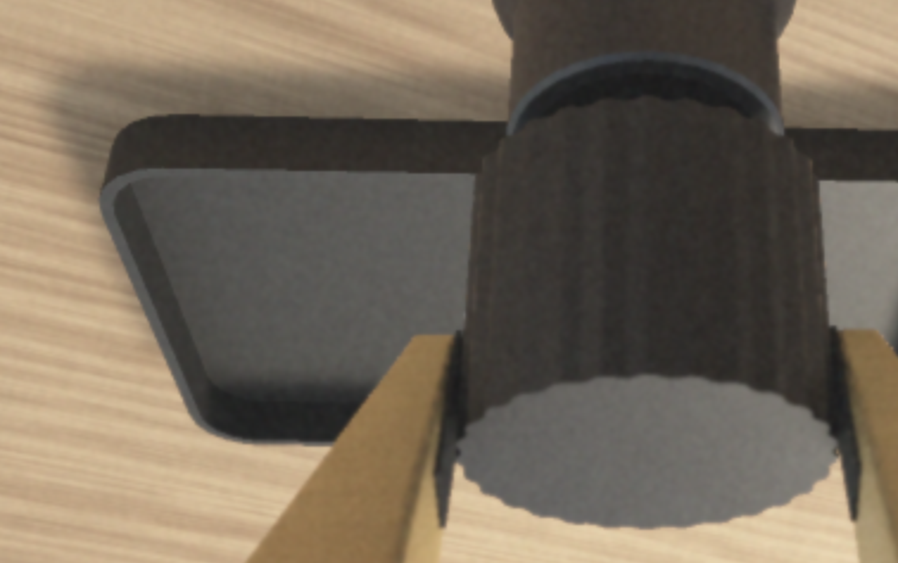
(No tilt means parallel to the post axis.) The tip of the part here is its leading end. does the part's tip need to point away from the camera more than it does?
yes

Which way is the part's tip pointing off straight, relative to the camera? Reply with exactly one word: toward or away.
toward
